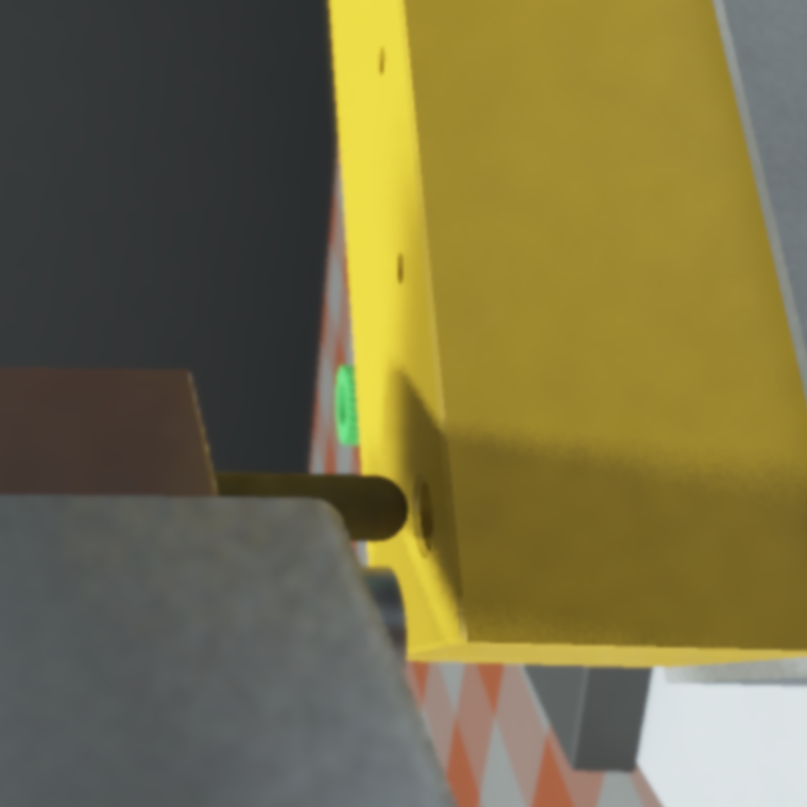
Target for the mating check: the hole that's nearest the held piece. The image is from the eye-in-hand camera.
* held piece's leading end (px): [406, 508]
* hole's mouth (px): [422, 515]
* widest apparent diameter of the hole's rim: 73 px
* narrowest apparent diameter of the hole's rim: 17 px
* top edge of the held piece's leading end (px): [405, 492]
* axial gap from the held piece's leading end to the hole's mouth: 1 mm
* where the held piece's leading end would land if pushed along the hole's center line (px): [418, 508]
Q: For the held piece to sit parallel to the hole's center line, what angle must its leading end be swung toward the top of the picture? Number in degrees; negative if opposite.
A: -1
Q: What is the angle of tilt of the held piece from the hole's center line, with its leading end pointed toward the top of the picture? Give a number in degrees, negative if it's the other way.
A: 1
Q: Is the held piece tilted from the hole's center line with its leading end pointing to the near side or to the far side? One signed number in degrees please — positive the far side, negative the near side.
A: 3
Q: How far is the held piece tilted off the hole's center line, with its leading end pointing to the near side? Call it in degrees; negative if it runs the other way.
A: -3
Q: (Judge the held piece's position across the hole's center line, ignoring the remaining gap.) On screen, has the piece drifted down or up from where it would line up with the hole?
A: Up
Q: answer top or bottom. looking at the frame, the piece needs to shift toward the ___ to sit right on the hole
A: bottom
